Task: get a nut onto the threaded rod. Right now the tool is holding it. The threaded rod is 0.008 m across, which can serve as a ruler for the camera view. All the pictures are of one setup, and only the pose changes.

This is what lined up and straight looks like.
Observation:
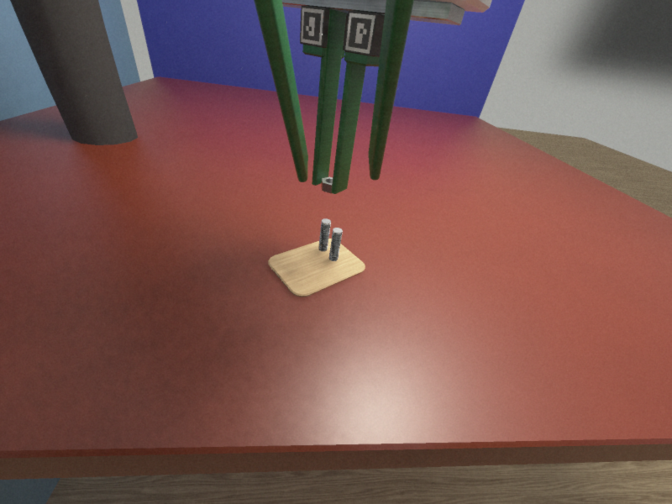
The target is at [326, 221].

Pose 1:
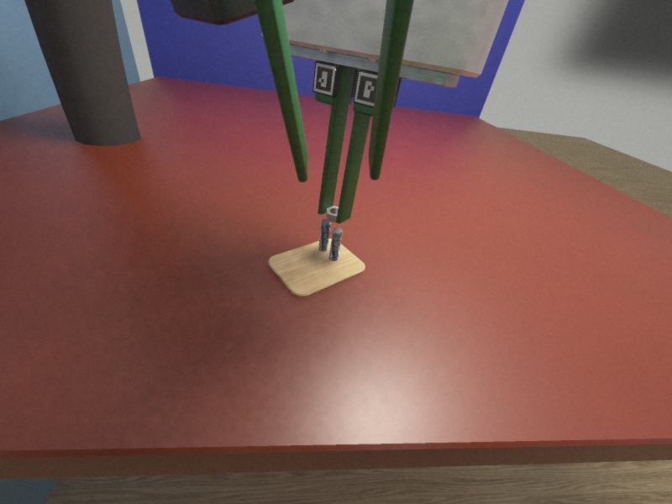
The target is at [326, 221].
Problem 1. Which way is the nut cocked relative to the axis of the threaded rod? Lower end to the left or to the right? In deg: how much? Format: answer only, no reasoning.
4° right
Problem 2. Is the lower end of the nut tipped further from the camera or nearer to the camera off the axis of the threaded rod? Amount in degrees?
6° further
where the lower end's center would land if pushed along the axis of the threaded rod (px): [334, 220]

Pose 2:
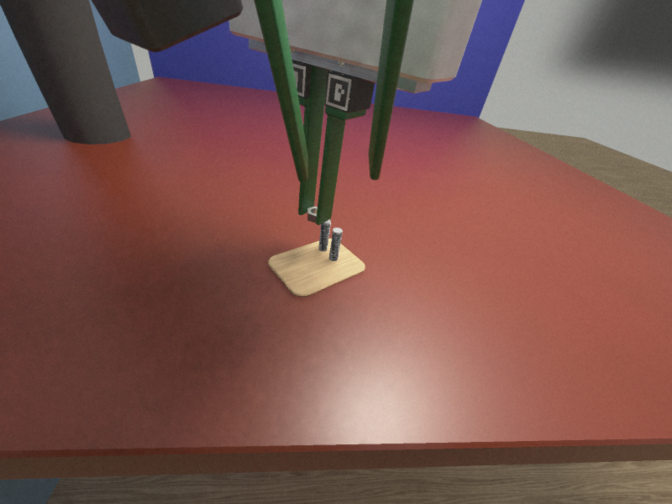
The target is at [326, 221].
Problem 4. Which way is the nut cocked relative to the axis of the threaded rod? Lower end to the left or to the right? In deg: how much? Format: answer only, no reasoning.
1° left
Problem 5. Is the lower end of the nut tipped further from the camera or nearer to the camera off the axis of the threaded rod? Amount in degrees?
2° further
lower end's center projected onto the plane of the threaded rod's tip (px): [315, 220]

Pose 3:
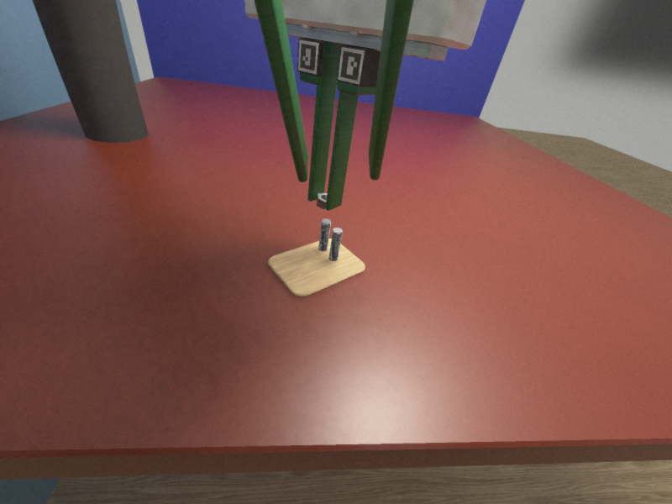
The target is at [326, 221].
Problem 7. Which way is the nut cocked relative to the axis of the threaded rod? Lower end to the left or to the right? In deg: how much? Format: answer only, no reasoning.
8° left
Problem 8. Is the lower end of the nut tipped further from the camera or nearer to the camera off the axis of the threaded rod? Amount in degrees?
2° further
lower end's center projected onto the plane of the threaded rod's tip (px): [322, 219]

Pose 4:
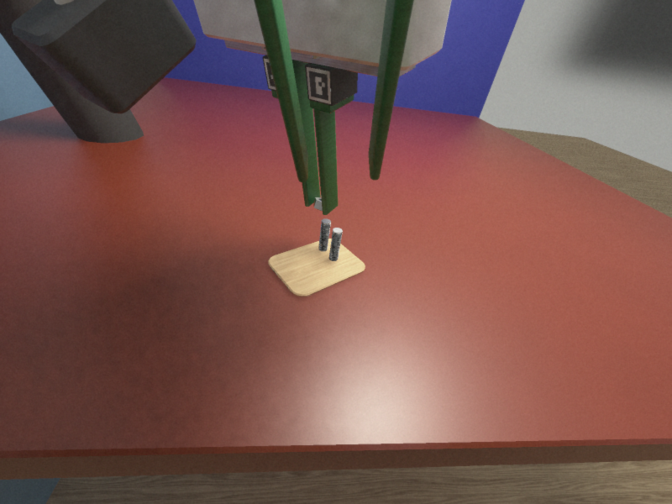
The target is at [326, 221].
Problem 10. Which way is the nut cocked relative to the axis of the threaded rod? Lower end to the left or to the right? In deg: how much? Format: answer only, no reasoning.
10° left
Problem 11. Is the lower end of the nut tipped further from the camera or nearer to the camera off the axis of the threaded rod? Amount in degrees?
13° nearer
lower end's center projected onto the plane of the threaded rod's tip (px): [320, 217]

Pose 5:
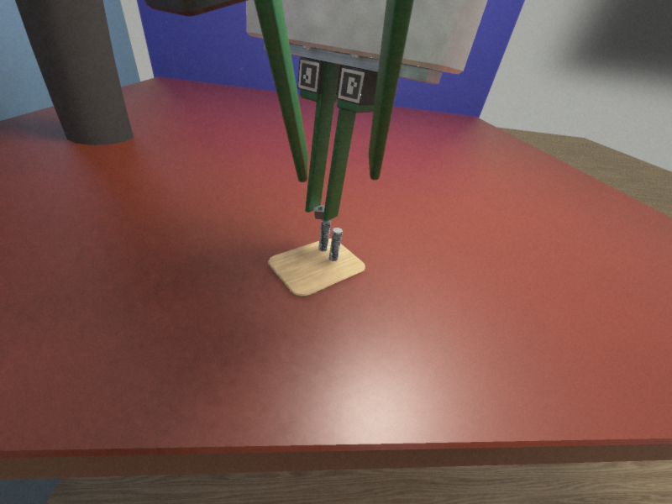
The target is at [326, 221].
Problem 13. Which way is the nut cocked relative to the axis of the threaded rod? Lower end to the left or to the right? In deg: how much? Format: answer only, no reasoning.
10° right
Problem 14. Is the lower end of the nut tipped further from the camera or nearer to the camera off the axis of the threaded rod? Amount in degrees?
6° nearer
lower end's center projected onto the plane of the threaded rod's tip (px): [322, 220]

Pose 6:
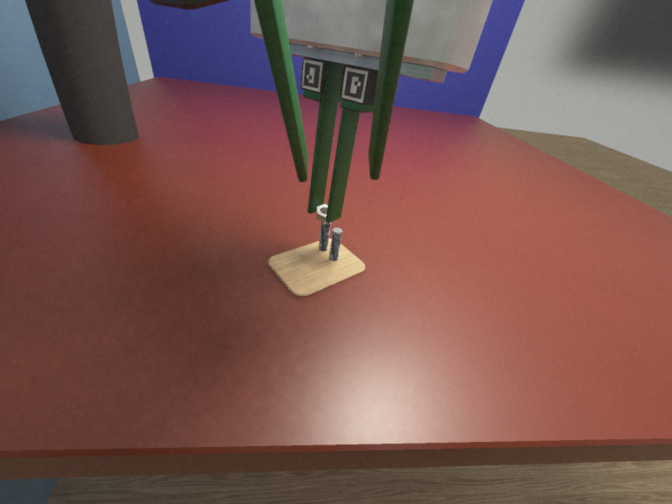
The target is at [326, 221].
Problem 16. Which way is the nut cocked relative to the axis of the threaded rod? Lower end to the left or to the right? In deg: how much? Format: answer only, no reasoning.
3° left
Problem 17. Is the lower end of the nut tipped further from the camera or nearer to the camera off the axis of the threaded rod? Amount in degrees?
14° further
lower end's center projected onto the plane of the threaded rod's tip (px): [323, 221]
